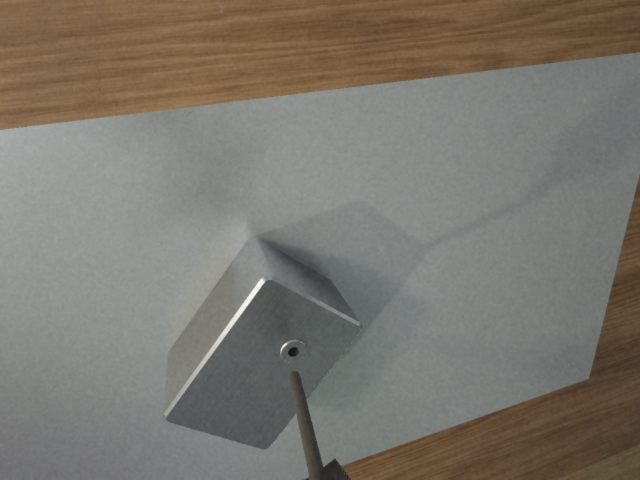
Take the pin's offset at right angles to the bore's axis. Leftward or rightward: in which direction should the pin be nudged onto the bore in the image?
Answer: Rightward

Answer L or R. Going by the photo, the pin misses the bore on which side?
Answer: L

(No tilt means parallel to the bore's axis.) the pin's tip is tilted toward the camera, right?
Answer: no

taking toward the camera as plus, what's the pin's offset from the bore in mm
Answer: -1 mm

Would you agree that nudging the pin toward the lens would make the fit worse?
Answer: No

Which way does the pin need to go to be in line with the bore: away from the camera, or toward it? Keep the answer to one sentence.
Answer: It needs to go toward the camera.

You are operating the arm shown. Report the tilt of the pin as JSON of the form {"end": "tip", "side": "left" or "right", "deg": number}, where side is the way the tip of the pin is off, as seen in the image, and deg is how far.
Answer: {"end": "tip", "side": "right", "deg": 4}

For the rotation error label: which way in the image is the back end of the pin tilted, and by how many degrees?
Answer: Left, 4°

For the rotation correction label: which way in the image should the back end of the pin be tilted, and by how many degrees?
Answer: Right, 4°
